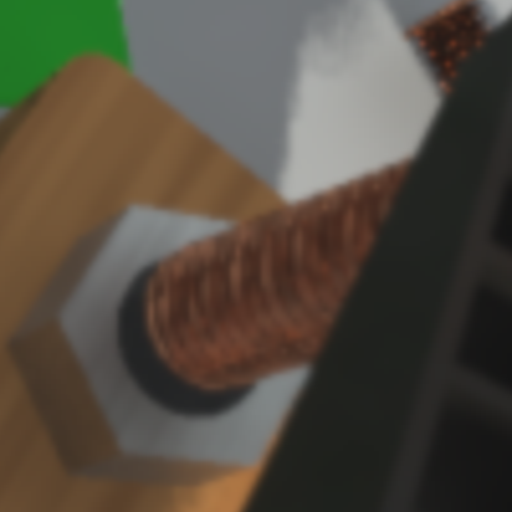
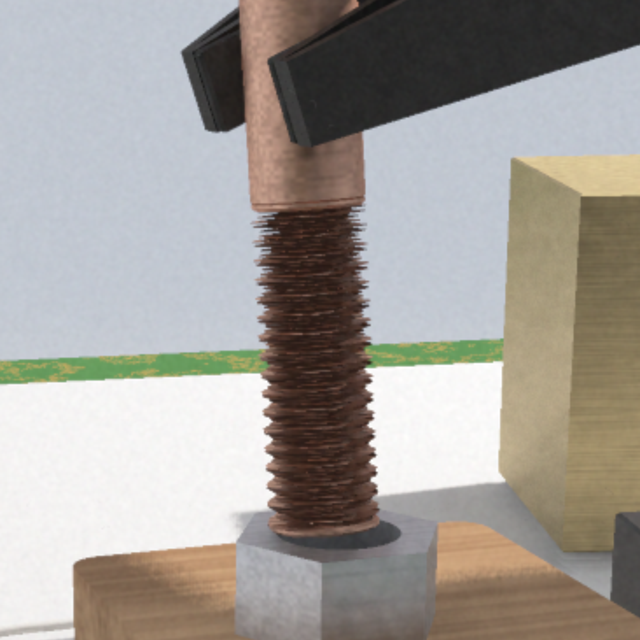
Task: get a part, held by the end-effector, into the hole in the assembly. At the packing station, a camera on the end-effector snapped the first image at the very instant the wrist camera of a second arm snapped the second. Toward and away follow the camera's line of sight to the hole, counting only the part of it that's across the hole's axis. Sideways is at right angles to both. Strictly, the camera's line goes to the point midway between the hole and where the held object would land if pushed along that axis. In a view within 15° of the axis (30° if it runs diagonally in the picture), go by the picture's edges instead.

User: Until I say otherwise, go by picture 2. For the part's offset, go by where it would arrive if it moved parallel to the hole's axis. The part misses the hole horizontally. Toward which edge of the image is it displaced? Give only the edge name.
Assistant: left

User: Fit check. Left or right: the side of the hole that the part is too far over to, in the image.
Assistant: Left

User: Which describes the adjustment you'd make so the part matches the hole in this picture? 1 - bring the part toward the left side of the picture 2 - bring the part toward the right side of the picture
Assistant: 2

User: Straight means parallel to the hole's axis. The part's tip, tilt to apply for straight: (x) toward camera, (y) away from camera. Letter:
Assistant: y

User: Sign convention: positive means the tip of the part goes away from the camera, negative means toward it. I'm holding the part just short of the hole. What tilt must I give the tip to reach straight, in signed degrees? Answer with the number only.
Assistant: 4.8

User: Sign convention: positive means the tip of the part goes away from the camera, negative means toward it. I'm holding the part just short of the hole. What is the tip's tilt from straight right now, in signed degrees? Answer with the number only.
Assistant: -4.8

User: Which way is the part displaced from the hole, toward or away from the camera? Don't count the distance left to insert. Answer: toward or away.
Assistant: toward

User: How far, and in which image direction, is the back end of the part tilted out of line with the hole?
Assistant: 3.7° to the left

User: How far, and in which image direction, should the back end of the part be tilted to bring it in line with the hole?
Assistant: 3.7° to the right
